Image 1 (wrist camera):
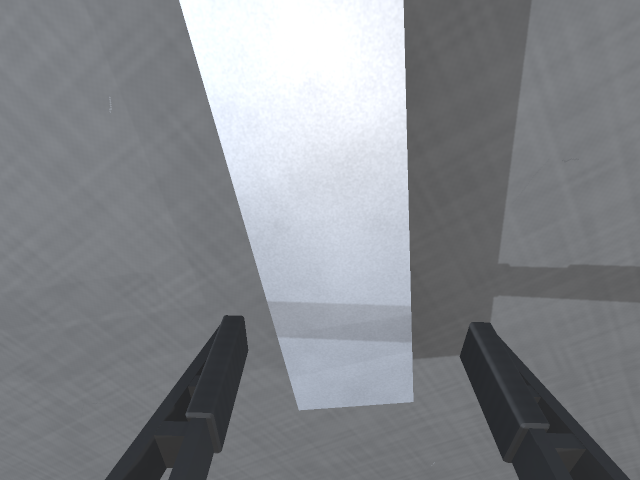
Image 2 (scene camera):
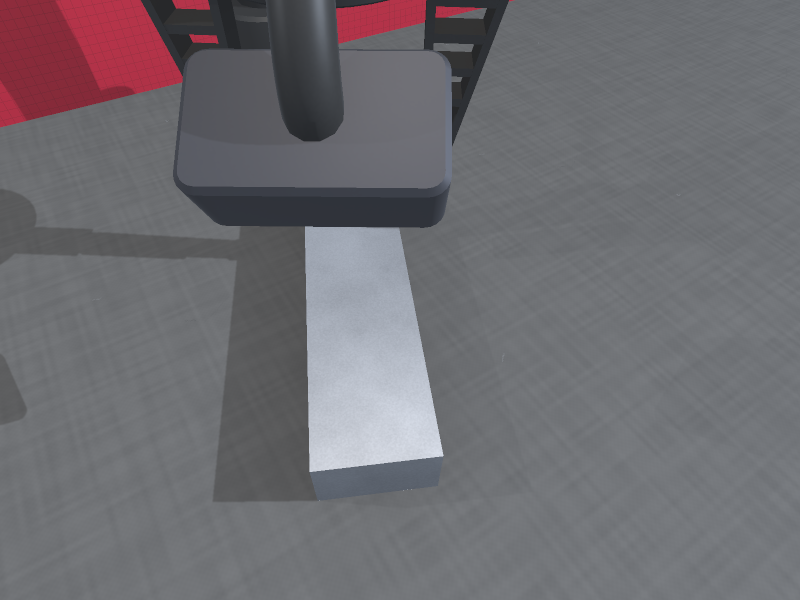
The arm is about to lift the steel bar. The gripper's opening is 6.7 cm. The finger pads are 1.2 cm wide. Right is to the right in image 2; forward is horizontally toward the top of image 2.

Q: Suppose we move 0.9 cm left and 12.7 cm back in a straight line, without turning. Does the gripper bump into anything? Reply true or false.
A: false
